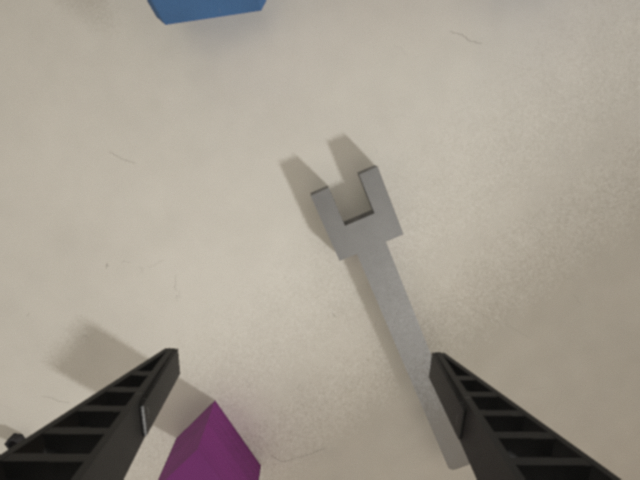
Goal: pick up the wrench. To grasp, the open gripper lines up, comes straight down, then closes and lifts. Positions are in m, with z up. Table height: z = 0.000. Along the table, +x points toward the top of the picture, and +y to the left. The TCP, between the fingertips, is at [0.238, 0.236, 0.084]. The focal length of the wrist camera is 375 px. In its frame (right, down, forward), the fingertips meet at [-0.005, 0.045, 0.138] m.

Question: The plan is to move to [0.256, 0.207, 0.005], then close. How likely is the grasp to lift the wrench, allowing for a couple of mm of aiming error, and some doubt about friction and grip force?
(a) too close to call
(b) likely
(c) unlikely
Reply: a
